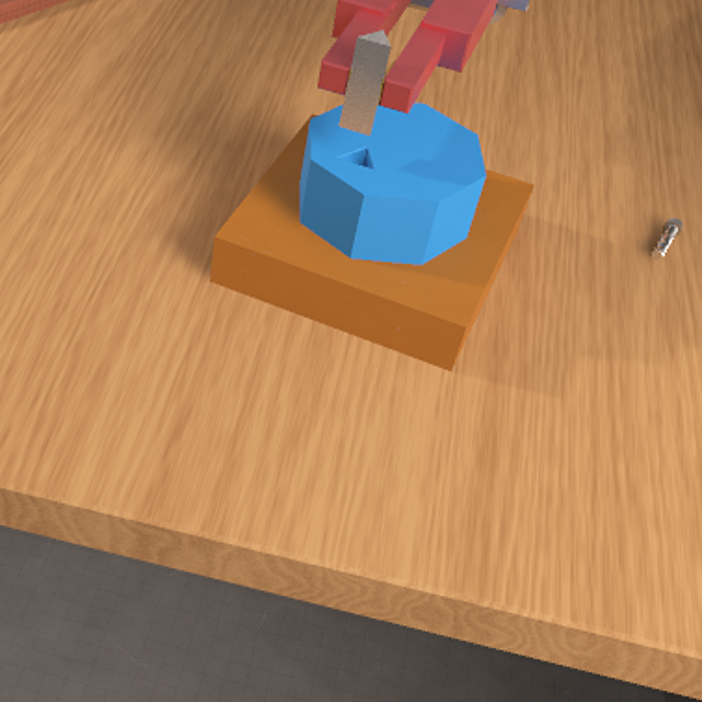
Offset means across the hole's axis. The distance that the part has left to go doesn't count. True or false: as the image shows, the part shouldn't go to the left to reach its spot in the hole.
True

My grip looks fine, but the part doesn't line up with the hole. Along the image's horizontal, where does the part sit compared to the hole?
To the left of it.

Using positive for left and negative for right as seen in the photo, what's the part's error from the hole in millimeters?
+4 mm
